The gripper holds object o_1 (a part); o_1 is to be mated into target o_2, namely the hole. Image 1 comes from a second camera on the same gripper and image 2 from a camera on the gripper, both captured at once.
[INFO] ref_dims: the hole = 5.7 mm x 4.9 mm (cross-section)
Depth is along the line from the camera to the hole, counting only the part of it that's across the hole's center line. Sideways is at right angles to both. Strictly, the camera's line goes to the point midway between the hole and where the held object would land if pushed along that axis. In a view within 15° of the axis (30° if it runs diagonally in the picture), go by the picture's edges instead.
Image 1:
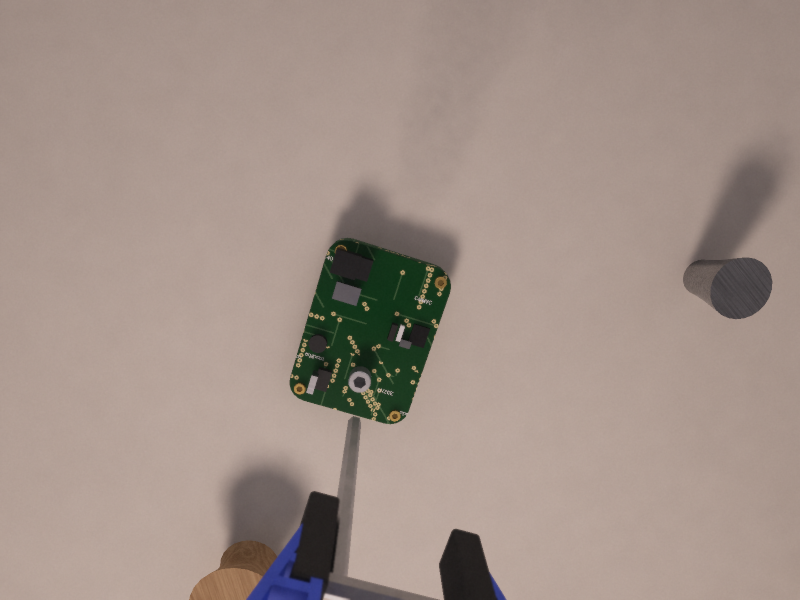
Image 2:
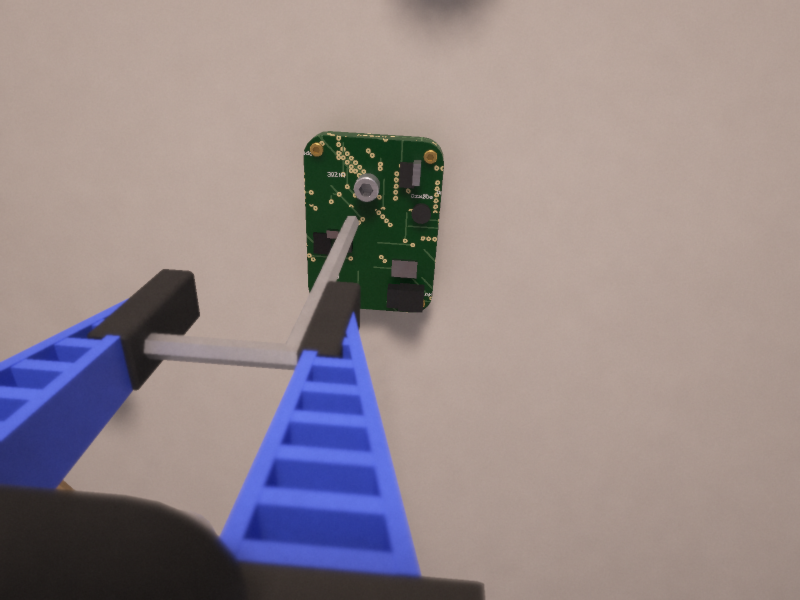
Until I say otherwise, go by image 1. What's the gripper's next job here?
It's lined up and straight, so slide it straight in.
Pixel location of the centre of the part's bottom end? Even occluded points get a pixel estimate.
(354, 421)
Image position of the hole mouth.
(359, 382)
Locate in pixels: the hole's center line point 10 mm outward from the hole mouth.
(358, 391)
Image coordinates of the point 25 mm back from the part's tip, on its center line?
(350, 458)
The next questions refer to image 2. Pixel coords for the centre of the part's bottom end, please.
(352, 221)
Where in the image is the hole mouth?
(366, 190)
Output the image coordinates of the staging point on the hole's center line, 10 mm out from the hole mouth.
(362, 197)
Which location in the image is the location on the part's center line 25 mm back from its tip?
(338, 251)
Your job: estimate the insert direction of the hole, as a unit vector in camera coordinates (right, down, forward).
[0.06, -0.46, 0.88]
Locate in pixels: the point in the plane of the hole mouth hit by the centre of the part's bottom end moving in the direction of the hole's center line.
(366, 190)
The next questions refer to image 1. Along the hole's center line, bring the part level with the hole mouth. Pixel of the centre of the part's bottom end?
(359, 382)
